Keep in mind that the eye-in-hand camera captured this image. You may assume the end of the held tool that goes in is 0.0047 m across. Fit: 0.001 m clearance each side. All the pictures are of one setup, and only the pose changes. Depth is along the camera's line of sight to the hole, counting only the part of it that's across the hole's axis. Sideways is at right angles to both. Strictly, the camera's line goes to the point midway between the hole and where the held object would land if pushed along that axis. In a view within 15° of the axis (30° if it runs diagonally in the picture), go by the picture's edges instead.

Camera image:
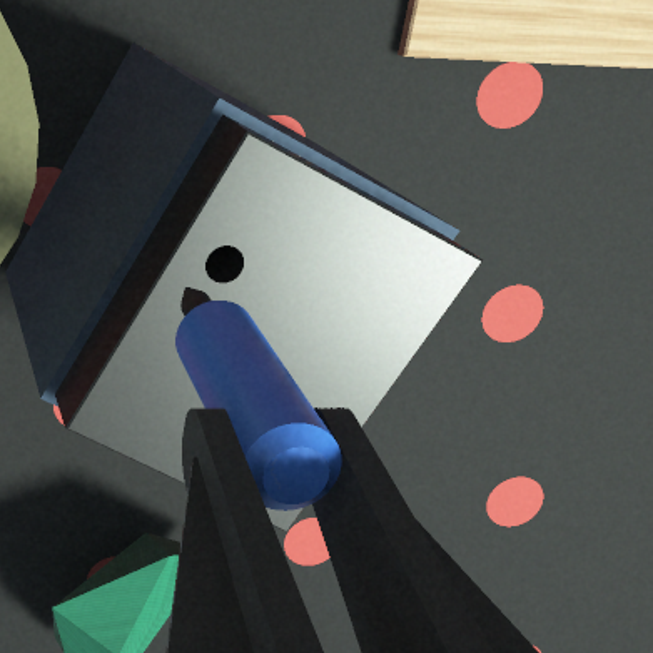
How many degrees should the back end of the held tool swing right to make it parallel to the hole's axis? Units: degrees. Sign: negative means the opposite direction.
0.8
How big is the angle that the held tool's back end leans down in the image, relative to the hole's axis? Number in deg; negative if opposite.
2.4
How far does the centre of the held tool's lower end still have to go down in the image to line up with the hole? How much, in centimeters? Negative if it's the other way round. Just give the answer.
-0.1
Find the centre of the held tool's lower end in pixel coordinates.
x=186, y=288
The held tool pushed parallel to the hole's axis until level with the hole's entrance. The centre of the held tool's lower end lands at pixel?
x=171, y=267

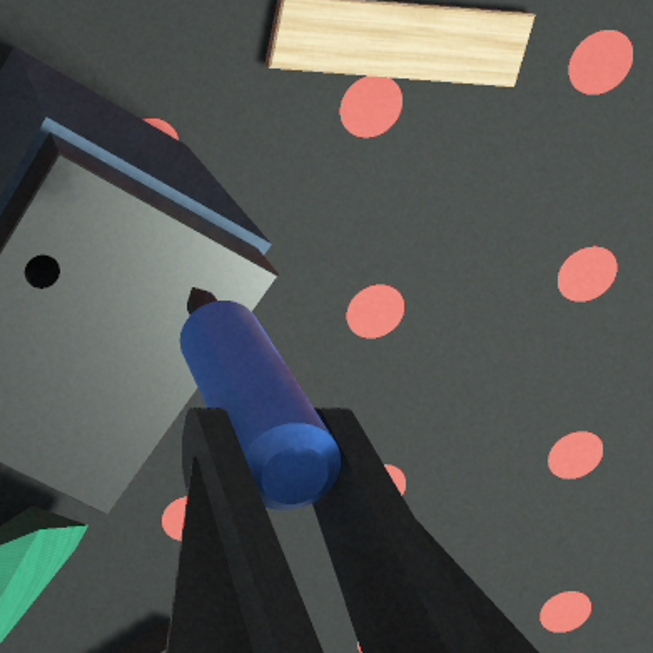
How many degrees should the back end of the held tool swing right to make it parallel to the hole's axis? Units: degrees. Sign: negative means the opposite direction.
1.1
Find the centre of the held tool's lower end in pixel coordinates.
x=193, y=289
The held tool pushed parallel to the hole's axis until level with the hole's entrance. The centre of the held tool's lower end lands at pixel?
x=160, y=233

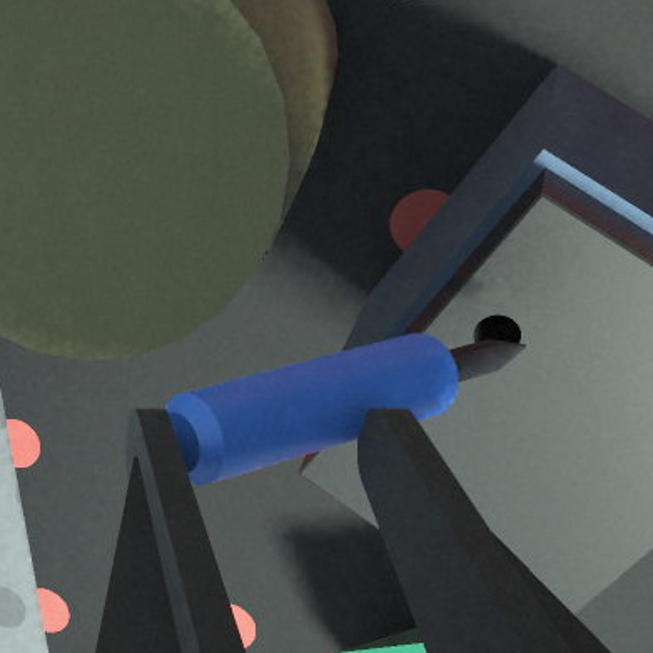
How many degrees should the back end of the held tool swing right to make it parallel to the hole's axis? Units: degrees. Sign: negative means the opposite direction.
34.9
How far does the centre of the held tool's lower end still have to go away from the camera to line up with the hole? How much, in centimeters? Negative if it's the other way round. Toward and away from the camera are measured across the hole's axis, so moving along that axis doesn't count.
0.3
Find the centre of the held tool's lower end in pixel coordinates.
x=523, y=346
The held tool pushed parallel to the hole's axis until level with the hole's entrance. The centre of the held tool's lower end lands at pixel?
x=527, y=319

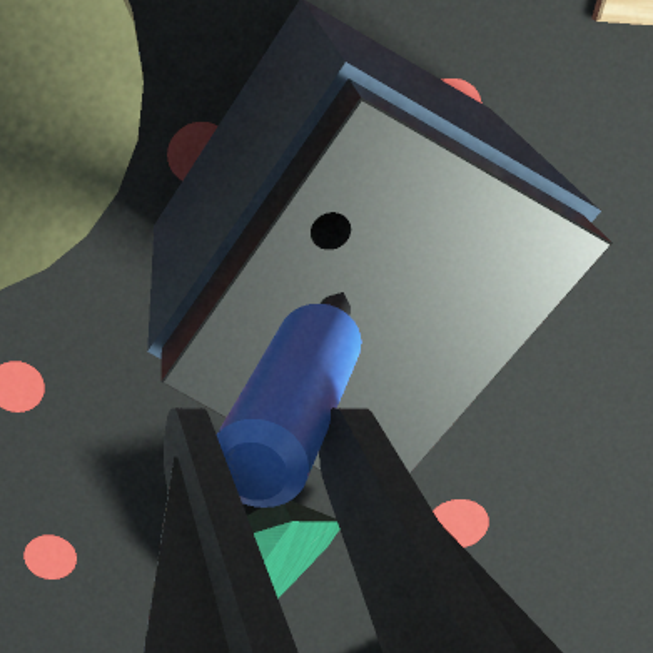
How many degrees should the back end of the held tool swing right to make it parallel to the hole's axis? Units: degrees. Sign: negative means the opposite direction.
14.3
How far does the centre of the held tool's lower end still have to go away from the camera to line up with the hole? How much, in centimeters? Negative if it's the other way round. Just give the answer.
-0.4
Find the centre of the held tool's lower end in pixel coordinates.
x=342, y=294
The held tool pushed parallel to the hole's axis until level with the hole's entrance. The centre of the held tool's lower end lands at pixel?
x=328, y=254

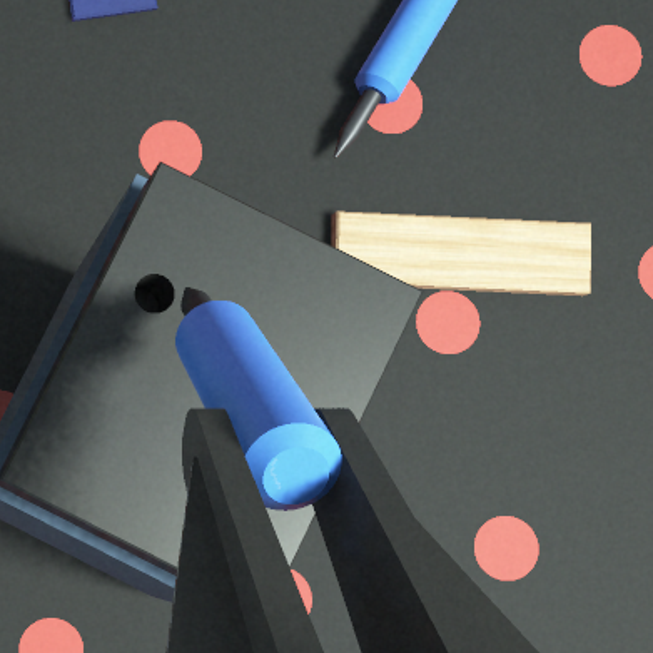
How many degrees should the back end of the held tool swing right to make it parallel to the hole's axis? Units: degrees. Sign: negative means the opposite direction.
0.1
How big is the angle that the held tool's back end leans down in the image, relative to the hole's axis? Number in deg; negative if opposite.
31.4
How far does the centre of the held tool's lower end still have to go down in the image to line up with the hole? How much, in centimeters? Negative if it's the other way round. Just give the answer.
0.0
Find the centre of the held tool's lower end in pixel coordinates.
x=186, y=288
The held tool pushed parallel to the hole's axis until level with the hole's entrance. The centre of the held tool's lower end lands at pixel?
x=181, y=293
